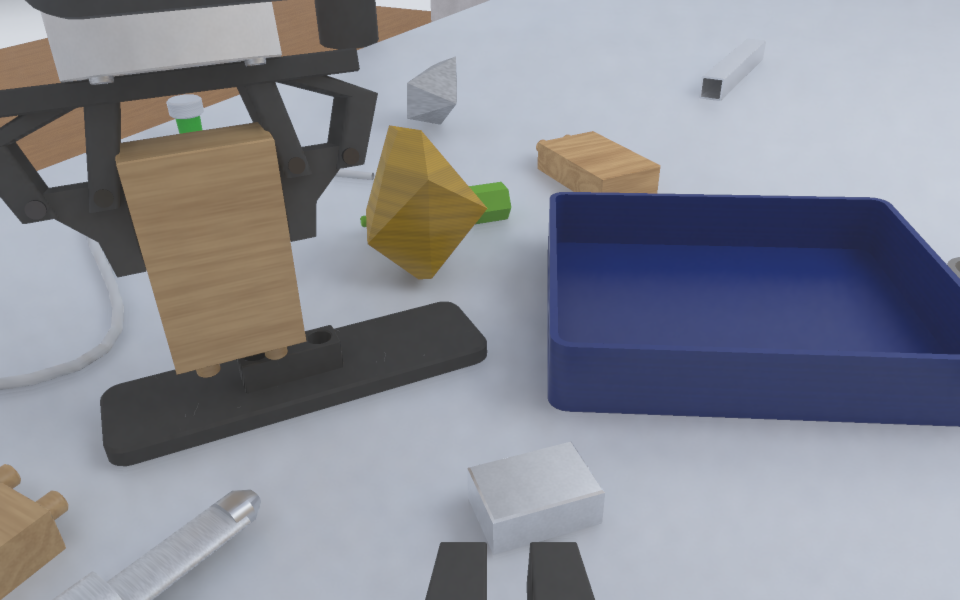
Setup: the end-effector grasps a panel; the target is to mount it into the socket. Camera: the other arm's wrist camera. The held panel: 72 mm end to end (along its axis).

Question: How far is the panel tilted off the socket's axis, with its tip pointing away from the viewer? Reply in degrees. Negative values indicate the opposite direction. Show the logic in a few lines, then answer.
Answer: If it were straight, the panel would be seen about 56° from end-on
It's seen about 53° from end-on
Its tail end leans 56 - 53 = 3° toward the viewer, so its tip points away from the viewer
=> +3
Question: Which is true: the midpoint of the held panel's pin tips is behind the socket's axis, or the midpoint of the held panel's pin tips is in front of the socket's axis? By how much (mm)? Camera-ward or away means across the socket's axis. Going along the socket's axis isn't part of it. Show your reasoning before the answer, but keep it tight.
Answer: Tip at (243, 362), socket at (287, 344)
Gap along the axis ≈ 0.3 mm
Pushed straight in, it lands at (243, 363)
Its miss has a component of 9.7 px toward the viewer
Scale that way ≈ 1.79 px/mm
Offset = 9.7 / 1.79 = 5.4 mm
=> In front, 5.4 mm
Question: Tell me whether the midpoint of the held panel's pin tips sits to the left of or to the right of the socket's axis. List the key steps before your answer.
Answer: Tip at (243, 362), socket at (287, 344)
Gap along the axis ≈ 0.3 mm
Pushed straight in, it lands at (243, 363)
Its miss has a component of 47.0 px to the left
Scale that way ≈ 3.33 px/mm
Offset = 47.0 / 3.33 = 14.1 mm
=> Left
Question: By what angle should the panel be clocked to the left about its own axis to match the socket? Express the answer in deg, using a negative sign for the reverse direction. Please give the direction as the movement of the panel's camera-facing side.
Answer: -1
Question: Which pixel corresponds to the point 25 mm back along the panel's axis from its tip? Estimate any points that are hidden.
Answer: (228, 295)
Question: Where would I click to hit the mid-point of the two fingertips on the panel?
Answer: (218, 251)
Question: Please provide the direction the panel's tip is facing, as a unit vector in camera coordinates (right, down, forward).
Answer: [0.00, 0.83, 0.56]
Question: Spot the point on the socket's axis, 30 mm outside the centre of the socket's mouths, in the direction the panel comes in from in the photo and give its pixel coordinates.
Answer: (272, 262)
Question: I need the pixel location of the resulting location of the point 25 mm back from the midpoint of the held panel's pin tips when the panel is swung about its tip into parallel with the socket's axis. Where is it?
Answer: (228, 293)
